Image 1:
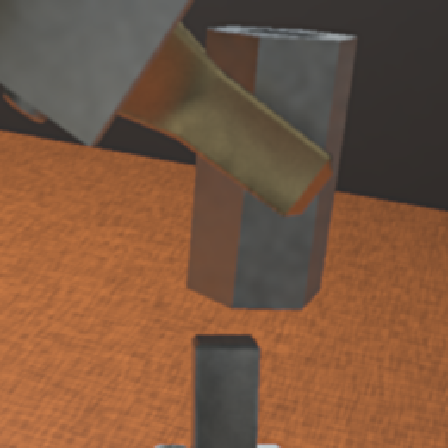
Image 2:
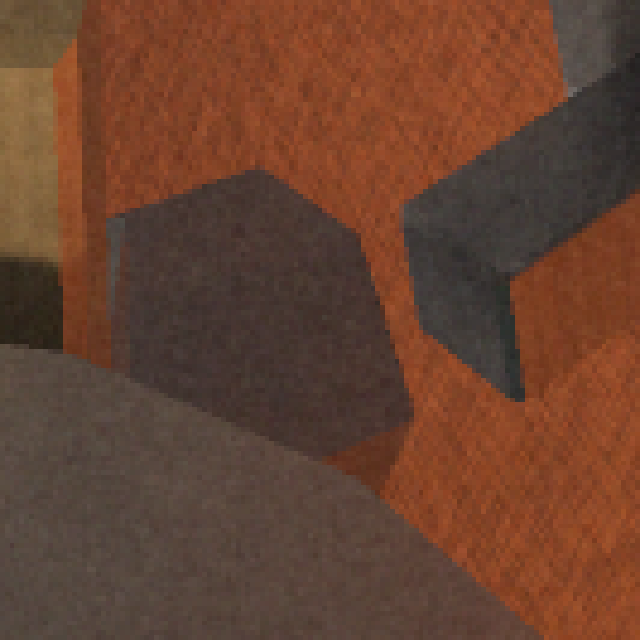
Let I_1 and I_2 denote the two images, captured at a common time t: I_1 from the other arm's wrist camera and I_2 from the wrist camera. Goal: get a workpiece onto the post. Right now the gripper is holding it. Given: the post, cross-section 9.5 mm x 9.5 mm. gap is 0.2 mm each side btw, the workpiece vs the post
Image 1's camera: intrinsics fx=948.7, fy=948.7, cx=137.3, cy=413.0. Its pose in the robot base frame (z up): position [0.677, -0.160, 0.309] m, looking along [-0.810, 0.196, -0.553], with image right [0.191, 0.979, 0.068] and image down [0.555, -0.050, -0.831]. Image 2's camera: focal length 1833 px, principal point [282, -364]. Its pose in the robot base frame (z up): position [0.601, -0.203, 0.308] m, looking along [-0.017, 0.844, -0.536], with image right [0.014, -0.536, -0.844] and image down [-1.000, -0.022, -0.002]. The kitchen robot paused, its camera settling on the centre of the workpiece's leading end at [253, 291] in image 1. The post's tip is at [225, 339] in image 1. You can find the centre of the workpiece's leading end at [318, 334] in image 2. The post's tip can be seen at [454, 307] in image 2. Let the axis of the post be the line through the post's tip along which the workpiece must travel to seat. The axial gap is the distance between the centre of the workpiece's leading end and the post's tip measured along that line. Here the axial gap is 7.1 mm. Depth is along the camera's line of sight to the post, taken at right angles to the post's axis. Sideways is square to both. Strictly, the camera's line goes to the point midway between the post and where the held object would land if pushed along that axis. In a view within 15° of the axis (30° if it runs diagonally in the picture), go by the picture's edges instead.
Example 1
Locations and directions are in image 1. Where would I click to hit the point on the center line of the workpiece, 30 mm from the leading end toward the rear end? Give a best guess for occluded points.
[278, 72]
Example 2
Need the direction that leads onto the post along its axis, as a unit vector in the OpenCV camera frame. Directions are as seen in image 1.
[0.00, 0.97, 0.25]
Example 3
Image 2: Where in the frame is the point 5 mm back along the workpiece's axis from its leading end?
[244, 364]
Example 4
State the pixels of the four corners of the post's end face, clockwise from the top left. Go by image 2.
[400, 217], [493, 285], [510, 400], [418, 326]
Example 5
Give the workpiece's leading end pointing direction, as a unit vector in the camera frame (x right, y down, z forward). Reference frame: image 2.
[0.85, -0.14, 0.51]
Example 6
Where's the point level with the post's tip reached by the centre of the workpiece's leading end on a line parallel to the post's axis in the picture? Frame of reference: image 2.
[411, 272]
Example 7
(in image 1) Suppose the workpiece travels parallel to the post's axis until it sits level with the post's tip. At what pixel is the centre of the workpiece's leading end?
[252, 339]
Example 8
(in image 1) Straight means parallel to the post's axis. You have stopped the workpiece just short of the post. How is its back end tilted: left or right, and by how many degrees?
Right, 4.4°
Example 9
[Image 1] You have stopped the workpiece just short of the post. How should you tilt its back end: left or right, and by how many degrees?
Left, 4.4°
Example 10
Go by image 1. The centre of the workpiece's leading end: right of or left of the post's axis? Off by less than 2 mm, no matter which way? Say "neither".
right
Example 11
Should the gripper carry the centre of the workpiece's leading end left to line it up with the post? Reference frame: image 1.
yes
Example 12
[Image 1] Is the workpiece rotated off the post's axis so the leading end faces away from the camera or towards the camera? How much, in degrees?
away, 10.5 deg
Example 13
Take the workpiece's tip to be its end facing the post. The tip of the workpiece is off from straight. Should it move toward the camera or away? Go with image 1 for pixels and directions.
toward
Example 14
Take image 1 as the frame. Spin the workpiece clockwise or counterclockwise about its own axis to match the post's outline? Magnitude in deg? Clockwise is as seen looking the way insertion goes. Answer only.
counterclockwise, 23.6 deg
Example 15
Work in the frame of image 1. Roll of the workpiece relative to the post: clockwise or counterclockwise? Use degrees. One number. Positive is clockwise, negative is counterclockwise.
23.6
